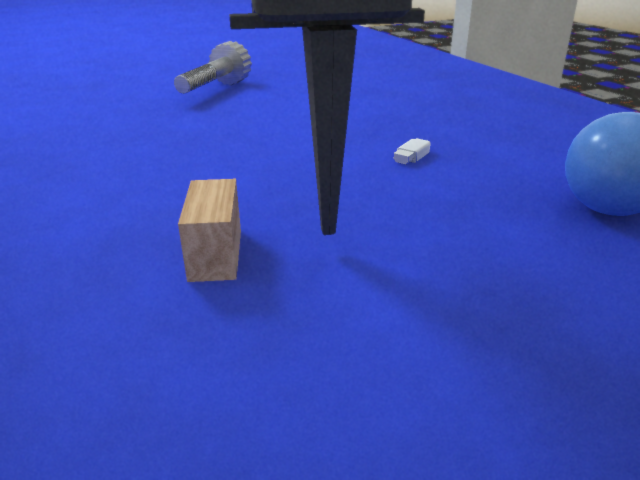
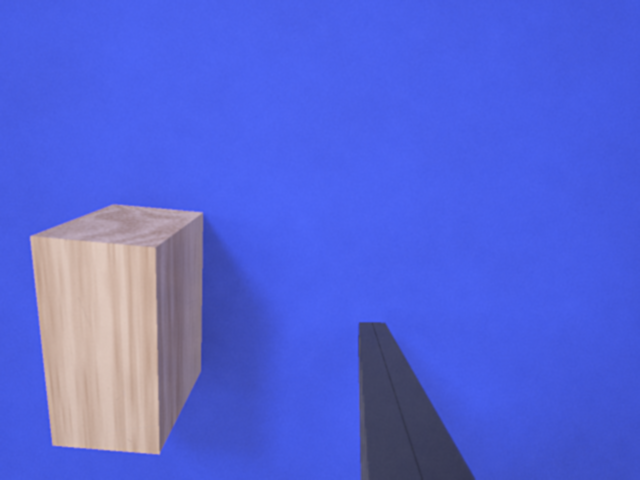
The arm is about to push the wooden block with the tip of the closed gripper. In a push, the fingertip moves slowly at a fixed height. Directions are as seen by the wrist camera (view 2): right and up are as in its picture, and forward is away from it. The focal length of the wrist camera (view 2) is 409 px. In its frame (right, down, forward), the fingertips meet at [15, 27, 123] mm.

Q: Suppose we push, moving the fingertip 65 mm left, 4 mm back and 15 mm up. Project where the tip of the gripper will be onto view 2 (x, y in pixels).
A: [150, 279]

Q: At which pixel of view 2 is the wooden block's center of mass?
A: [134, 318]

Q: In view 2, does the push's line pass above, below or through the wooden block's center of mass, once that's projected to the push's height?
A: Above it

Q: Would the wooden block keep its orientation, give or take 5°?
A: No

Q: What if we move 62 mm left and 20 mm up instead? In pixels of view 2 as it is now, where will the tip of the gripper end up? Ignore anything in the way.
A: [162, 261]

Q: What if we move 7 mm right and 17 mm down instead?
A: [395, 386]

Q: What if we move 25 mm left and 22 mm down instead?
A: [288, 403]
